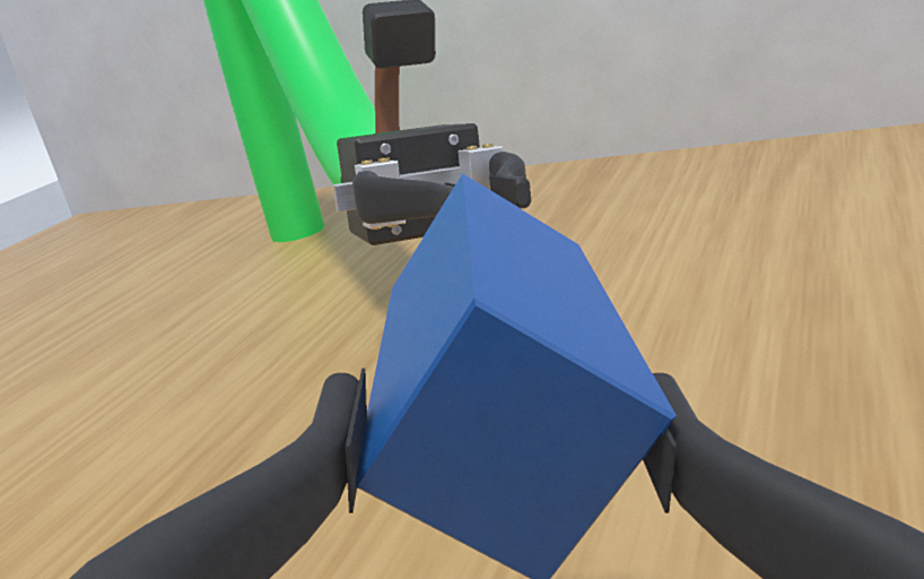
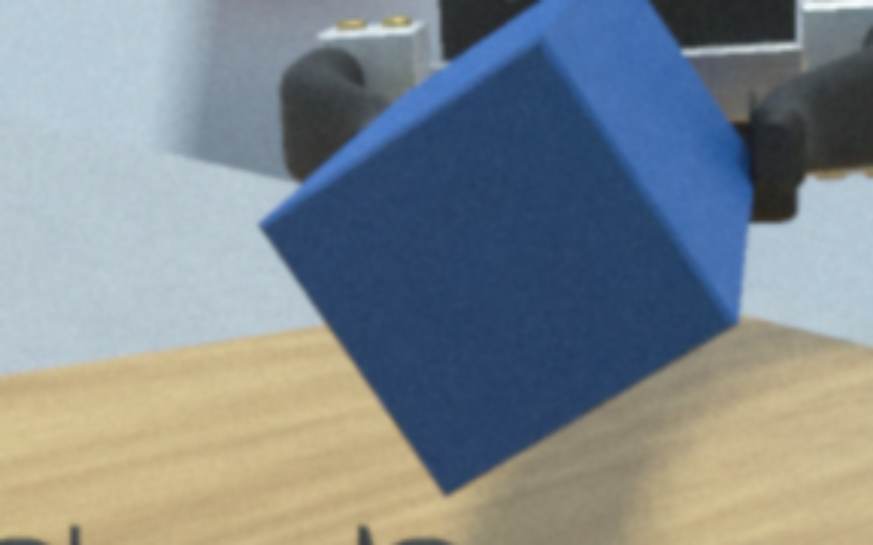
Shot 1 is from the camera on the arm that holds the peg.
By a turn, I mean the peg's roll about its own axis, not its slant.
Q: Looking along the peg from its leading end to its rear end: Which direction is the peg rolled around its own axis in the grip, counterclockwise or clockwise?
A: counterclockwise

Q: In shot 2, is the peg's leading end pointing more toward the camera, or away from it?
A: toward

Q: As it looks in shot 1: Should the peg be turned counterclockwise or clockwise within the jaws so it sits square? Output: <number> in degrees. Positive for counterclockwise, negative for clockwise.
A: +31

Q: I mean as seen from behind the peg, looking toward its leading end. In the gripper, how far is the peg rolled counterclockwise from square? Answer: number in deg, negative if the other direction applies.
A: -31
